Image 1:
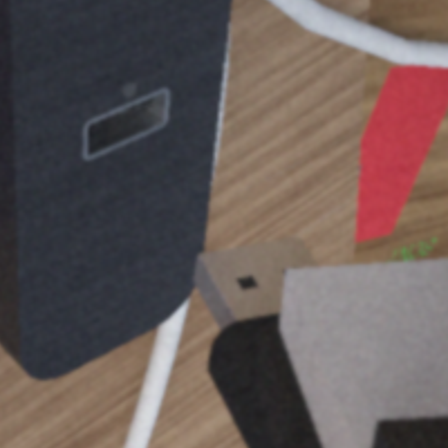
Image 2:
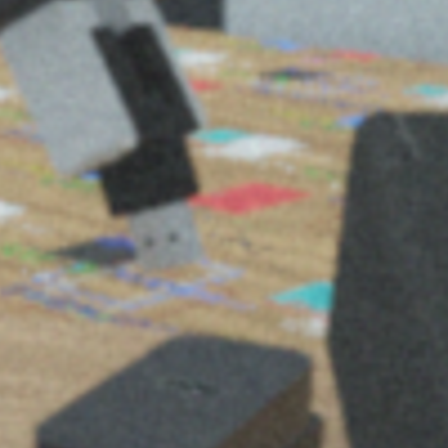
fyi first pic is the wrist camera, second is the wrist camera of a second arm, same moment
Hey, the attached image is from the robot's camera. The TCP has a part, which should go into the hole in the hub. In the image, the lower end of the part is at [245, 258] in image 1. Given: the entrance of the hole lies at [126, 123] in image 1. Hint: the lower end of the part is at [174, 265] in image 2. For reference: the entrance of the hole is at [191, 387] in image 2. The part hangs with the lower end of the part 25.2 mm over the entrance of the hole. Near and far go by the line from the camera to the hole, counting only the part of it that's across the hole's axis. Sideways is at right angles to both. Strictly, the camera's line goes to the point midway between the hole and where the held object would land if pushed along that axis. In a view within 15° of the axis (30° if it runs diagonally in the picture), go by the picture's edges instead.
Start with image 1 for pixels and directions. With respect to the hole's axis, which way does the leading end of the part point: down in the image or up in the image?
up
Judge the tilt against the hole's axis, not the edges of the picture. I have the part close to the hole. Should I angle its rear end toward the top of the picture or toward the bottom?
Top
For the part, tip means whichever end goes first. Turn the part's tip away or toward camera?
toward
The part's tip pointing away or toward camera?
away
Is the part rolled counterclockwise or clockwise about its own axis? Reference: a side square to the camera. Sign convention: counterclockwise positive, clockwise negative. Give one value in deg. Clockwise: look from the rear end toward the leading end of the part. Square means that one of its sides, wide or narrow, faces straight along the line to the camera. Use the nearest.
-30
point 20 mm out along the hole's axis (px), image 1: [237, 203]
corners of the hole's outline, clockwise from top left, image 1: [87, 124], [166, 90], [163, 122], [86, 157]
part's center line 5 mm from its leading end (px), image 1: [264, 288]
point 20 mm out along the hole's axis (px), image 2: [195, 290]
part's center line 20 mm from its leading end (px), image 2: [144, 167]
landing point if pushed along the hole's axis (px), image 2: [170, 388]
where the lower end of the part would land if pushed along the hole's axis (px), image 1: [105, 151]
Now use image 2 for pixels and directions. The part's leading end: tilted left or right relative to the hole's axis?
right
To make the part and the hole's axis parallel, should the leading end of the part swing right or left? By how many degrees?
left, 19°
